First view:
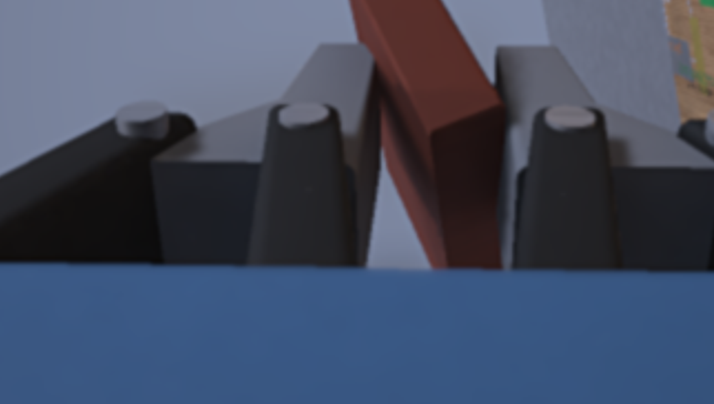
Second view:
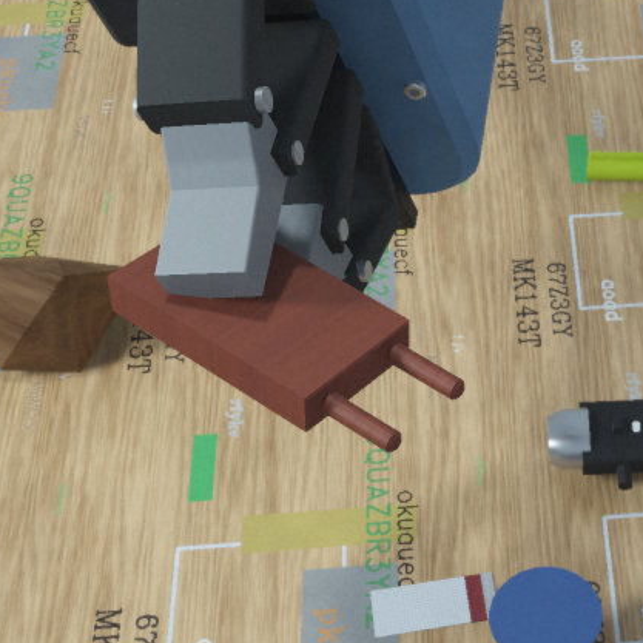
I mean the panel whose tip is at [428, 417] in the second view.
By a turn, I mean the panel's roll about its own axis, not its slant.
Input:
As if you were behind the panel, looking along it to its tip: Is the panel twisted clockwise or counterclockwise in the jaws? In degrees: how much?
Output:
24° counterclockwise

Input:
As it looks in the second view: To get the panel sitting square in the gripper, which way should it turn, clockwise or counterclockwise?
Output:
counterclockwise
